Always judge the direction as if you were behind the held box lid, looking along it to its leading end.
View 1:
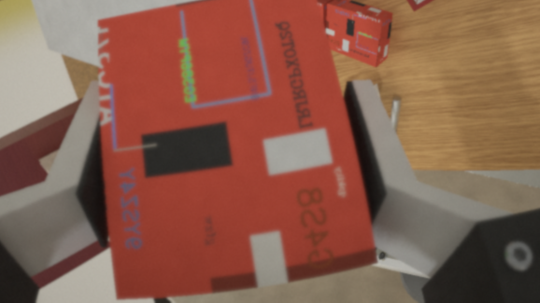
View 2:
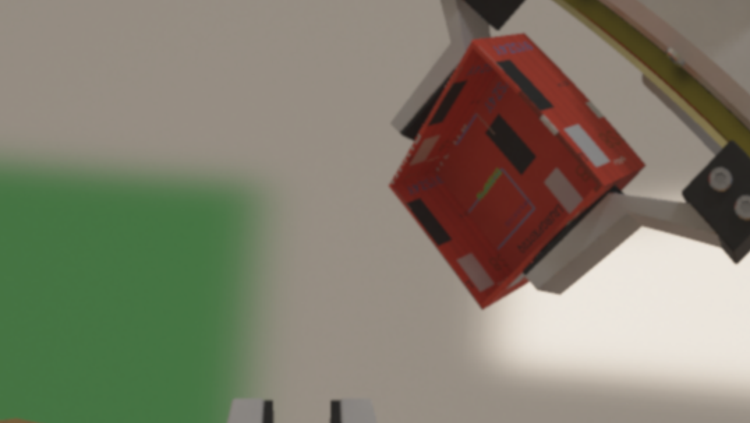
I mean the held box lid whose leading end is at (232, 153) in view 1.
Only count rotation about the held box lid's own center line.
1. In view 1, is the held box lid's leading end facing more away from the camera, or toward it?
away
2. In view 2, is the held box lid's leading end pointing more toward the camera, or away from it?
toward
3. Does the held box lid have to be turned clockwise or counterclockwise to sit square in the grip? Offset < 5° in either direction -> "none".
clockwise
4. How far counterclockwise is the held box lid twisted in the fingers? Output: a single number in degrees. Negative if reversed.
9
